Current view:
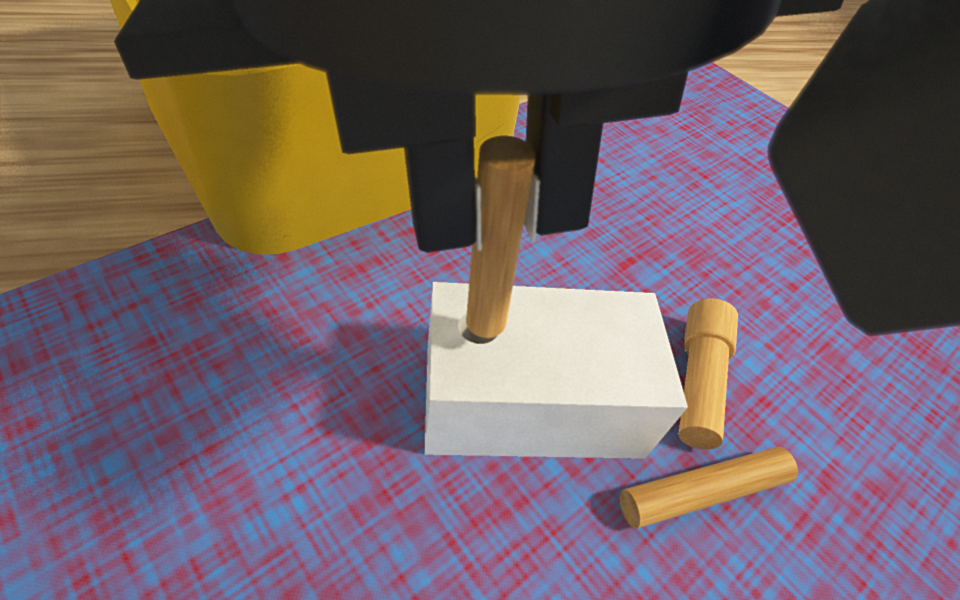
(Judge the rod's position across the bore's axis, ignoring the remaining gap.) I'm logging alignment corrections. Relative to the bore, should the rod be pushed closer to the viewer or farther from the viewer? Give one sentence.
It should be pushed farther from the viewer.
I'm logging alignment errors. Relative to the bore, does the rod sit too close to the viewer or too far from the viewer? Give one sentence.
It sits too close to the viewer.
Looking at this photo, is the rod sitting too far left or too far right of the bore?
It's sitting too far right.
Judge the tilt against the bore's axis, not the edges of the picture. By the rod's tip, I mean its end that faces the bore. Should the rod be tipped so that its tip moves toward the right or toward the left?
Its tip should move toward the left.
